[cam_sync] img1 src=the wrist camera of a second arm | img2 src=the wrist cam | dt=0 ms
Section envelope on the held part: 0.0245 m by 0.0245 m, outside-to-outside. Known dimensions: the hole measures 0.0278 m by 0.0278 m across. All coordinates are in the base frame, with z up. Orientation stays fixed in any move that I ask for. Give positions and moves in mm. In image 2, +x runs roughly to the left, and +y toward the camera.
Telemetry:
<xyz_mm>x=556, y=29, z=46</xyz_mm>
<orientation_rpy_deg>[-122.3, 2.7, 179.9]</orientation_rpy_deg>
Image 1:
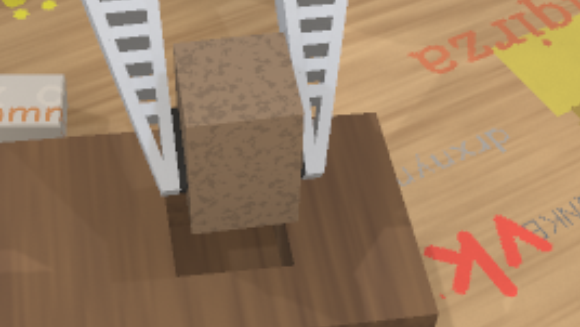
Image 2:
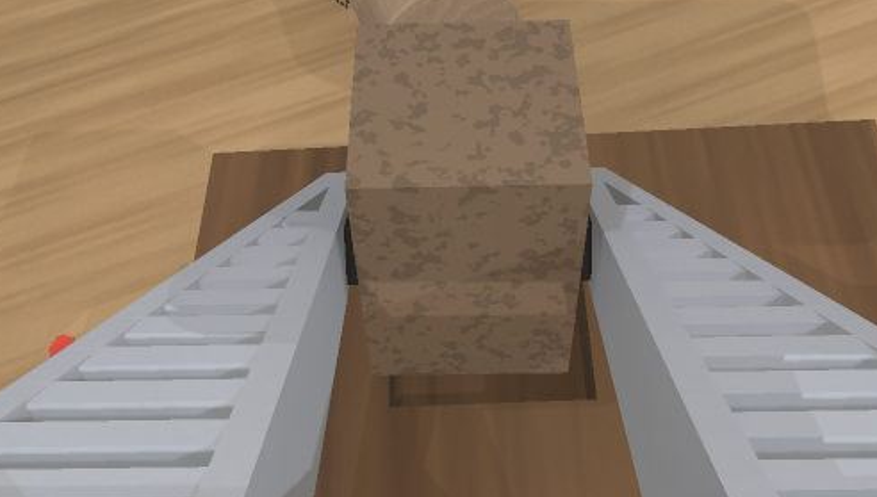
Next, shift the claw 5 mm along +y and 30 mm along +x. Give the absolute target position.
x=586, y=34, z=46
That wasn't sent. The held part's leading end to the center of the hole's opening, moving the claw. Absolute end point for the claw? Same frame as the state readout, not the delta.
x=553, y=26, z=36
